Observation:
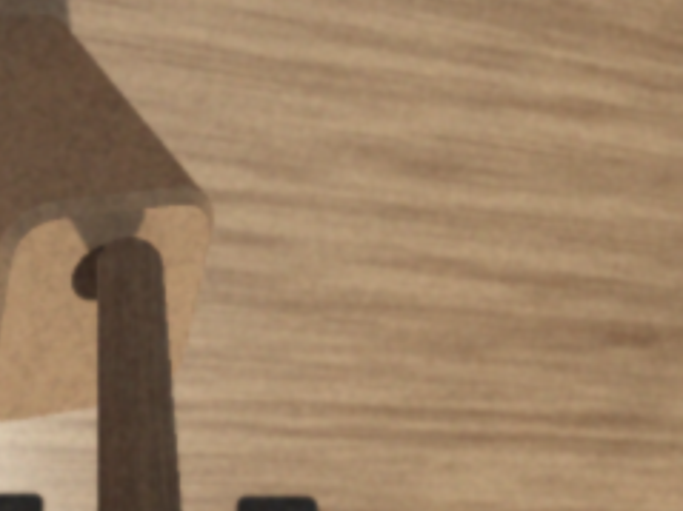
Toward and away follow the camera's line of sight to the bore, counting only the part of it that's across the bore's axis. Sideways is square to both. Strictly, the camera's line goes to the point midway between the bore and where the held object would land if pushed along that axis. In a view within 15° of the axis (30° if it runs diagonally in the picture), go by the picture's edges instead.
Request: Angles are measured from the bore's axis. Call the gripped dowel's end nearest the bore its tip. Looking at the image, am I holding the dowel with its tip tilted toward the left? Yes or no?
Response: No

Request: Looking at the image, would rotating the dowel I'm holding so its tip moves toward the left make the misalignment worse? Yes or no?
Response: No

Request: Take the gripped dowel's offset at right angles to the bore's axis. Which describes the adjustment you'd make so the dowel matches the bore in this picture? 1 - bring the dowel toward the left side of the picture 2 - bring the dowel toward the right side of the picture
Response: 1

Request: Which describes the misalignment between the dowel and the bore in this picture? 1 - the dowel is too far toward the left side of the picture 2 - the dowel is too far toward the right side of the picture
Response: 2

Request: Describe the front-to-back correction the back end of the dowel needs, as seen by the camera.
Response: Leaning away from the camera

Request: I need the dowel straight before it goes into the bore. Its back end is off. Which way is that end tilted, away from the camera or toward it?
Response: Toward the camera.

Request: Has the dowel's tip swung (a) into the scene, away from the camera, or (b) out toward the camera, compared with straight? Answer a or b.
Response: a

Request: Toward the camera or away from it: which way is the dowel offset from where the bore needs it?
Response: Toward

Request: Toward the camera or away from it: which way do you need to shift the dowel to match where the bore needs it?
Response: Away

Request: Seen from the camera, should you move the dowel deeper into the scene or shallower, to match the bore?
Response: Deeper
